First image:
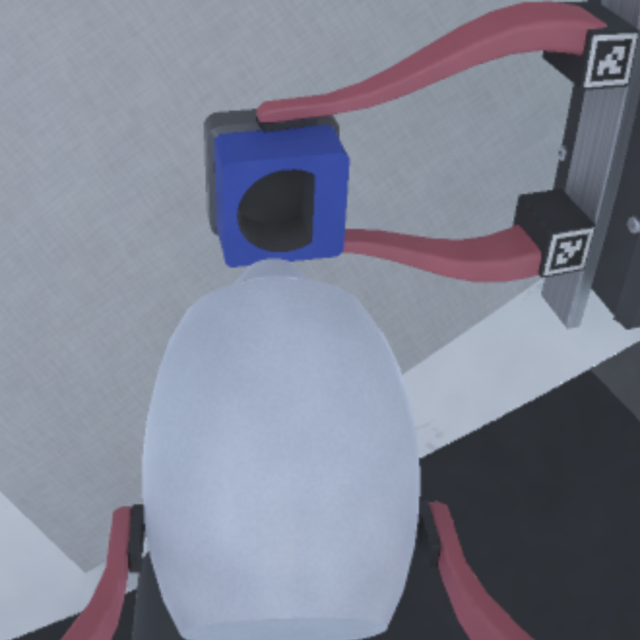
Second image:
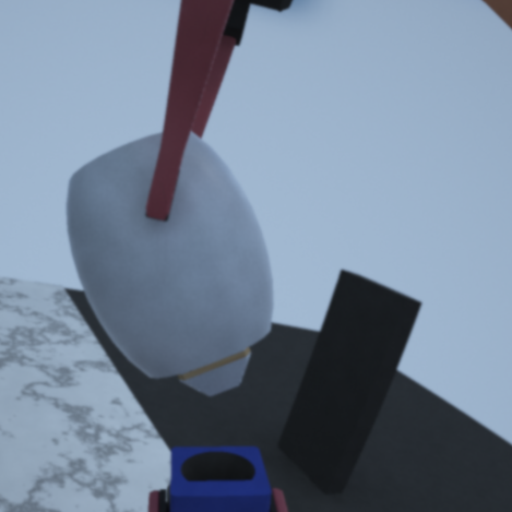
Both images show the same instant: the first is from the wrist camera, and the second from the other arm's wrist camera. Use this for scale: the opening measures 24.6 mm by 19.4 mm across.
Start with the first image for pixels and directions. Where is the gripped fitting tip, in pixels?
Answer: [272, 272]
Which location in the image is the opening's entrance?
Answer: [286, 212]
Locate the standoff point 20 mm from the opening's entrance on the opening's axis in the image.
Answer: [303, 260]
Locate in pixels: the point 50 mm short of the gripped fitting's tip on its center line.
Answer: [280, 490]
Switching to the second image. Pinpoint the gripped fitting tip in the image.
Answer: [223, 388]
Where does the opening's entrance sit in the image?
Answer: [218, 469]
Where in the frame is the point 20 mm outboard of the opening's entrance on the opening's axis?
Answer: [220, 414]
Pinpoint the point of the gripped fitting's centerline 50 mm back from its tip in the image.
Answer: [165, 241]
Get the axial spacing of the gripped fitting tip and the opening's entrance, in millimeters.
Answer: 25.3 mm
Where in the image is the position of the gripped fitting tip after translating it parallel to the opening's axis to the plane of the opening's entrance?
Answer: [220, 456]
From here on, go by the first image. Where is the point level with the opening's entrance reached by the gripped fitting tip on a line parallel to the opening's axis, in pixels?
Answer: [252, 209]
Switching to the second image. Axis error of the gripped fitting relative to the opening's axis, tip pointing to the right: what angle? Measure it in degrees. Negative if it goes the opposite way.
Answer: 23
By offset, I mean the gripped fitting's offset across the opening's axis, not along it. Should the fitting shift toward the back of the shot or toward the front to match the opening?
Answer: Toward the front
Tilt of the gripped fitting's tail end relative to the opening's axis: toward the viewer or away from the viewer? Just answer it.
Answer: away
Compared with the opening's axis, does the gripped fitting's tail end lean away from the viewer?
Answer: yes
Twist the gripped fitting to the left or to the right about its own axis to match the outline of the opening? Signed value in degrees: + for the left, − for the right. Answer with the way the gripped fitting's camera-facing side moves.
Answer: 0
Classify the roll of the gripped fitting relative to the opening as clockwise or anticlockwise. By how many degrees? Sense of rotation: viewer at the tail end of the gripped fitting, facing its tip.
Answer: 0°
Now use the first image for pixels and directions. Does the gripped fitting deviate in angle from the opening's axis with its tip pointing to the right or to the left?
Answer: right
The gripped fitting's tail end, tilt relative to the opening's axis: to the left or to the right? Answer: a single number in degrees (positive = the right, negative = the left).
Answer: -13
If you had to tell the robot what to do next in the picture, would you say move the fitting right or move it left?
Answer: I'd say move it right.
